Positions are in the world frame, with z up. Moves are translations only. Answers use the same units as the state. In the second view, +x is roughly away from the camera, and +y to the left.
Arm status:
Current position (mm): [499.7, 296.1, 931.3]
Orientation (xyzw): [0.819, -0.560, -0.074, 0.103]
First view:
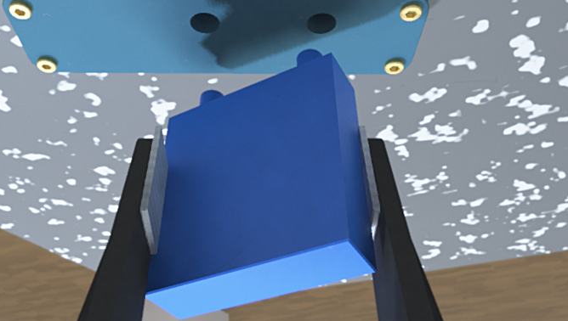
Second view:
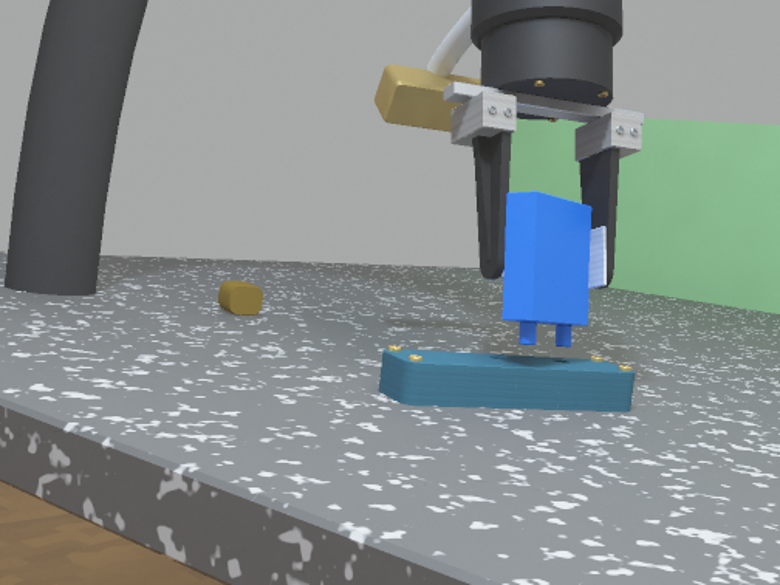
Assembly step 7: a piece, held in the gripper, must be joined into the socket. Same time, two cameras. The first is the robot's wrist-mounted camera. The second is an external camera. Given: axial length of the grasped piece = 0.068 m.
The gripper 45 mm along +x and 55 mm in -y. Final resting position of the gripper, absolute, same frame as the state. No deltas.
[544.7, 241.1, 931.3]
